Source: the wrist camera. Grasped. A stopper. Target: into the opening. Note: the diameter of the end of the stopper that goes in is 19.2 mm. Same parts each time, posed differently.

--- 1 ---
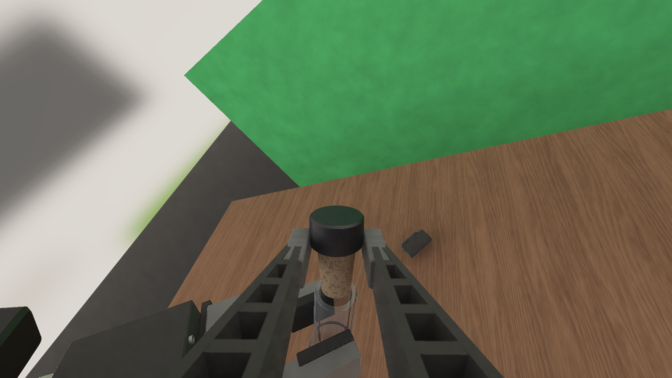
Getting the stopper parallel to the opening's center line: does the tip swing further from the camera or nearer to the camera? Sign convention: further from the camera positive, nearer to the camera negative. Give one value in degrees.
10
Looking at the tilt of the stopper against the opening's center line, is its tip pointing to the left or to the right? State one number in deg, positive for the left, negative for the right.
-3
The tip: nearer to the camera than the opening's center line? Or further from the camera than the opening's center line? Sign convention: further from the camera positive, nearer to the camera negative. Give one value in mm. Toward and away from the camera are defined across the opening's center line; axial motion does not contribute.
-6.4
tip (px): (336, 287)

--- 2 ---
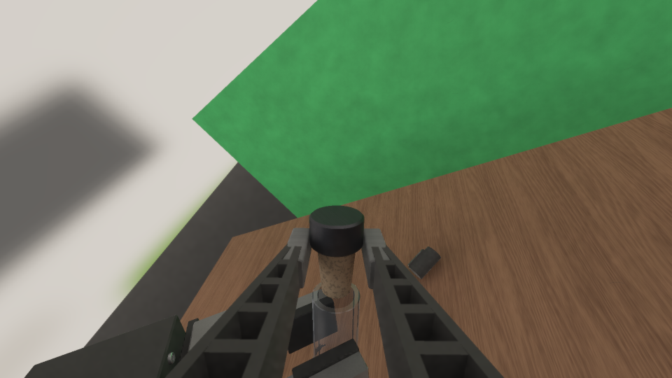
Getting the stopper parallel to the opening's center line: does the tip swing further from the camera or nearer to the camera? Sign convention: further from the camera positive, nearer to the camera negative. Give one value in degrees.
0
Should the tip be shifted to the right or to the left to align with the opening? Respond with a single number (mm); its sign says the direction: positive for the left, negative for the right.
0.1
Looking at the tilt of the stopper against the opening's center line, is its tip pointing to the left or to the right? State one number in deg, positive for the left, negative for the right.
0
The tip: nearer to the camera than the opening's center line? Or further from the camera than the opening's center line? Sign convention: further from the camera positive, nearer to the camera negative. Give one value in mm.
3.7
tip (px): (336, 287)

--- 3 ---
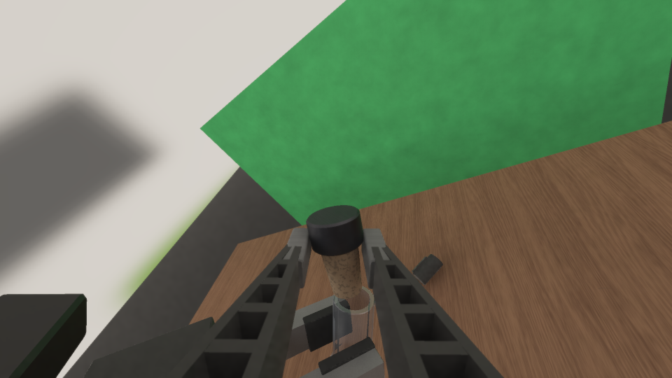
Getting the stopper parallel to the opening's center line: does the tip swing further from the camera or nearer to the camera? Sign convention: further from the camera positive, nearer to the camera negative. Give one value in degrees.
1
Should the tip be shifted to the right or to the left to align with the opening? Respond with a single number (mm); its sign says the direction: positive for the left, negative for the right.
-3.8
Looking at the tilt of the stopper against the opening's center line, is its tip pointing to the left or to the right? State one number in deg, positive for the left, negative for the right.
-11
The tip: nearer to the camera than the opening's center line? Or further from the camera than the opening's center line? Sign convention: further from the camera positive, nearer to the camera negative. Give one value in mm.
-12.4
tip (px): (347, 288)

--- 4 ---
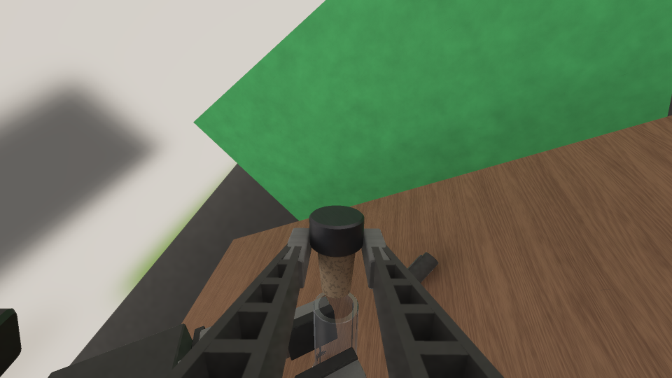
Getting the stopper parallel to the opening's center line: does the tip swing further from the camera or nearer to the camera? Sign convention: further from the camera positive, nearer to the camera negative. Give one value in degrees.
0
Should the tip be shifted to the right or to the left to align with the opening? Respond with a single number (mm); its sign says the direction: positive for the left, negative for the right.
0.0
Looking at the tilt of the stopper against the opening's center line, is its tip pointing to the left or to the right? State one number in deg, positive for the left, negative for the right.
0
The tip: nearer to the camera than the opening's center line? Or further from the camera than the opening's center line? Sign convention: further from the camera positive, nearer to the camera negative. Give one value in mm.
0.0
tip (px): (336, 287)

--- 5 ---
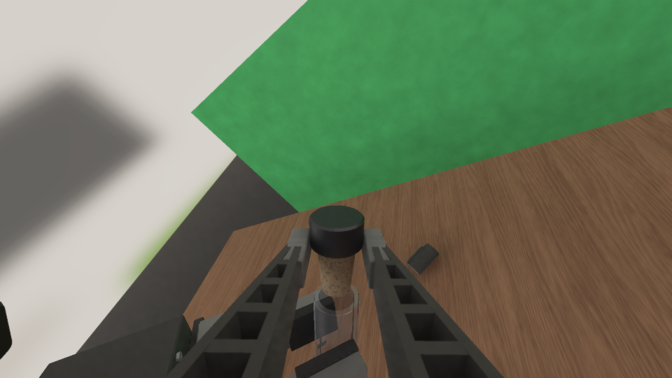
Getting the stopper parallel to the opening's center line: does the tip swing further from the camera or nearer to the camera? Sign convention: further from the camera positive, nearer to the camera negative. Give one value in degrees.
-1
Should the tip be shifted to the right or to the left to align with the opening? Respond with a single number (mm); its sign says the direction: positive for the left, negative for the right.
-0.2
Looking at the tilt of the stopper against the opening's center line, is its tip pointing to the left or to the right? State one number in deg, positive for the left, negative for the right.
0
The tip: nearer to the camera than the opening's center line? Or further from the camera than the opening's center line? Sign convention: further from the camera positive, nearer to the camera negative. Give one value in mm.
1.9
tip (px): (336, 286)

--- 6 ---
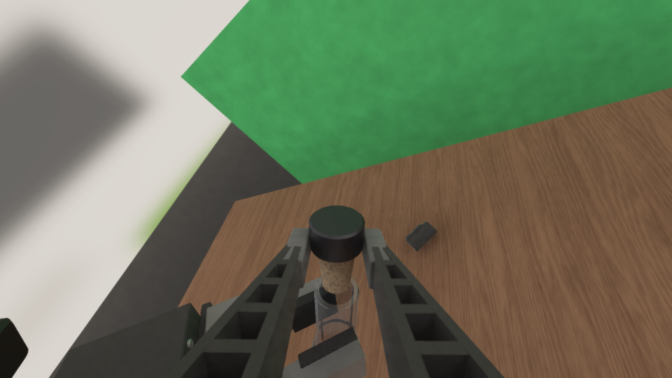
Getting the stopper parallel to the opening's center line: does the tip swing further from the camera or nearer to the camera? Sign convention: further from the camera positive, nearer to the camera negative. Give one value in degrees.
0
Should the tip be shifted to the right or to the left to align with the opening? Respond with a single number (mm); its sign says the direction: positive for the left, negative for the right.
-0.2
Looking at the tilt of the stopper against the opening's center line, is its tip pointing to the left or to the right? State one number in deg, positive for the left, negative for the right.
0
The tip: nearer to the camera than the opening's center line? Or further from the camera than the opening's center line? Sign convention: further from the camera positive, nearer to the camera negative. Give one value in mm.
1.7
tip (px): (336, 281)
